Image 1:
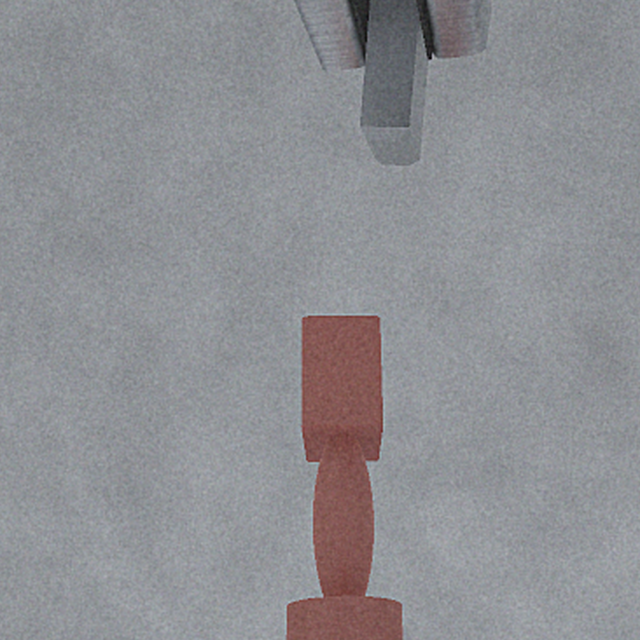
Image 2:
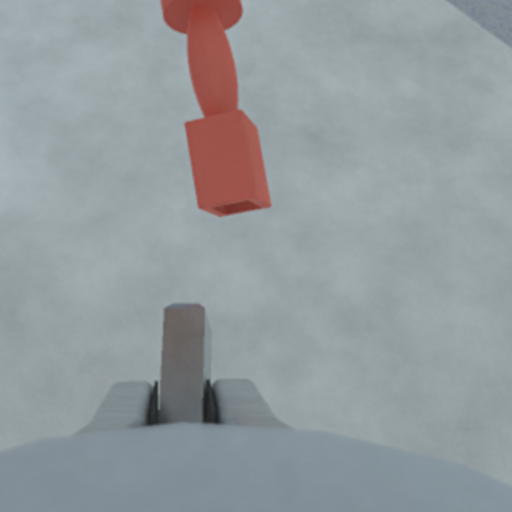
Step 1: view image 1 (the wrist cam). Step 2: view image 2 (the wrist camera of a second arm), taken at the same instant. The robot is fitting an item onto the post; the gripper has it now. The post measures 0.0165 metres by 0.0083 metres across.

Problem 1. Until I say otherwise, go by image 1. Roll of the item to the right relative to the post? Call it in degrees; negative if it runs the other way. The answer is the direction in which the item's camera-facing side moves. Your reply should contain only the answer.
10

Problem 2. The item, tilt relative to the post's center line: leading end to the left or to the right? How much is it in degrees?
5° left

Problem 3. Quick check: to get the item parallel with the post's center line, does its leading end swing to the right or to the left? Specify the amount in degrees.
5° right

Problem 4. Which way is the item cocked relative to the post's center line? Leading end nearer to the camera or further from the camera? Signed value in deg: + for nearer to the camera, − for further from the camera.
-20

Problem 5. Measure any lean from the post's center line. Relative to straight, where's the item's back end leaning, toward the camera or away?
It's leaning toward the camera.

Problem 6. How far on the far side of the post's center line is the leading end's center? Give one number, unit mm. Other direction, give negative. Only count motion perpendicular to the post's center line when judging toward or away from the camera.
16

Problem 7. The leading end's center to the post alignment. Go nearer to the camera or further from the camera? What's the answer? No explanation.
Nearer

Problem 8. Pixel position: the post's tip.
(390, 153)

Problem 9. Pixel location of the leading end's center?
(341, 341)

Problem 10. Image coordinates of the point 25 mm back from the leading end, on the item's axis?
(342, 463)

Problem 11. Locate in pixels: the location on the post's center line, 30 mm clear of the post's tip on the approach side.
(376, 325)

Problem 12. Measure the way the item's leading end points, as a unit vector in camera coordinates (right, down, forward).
[-0.01, -0.95, 0.30]

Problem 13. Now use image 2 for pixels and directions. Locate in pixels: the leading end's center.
(236, 207)

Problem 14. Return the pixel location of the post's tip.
(189, 313)

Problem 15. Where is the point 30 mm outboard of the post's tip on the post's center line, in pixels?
(193, 187)

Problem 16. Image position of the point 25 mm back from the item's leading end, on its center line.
(220, 111)

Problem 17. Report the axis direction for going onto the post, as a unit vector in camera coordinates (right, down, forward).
[-0.04, 0.88, -0.47]

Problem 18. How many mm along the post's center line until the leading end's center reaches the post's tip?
32 mm

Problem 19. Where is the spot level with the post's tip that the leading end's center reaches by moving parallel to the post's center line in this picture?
(236, 334)

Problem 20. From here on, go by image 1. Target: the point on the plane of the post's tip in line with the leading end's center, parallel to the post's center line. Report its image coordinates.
(354, 176)

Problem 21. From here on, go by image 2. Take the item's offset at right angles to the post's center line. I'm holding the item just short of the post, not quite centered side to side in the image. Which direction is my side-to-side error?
Rightward.
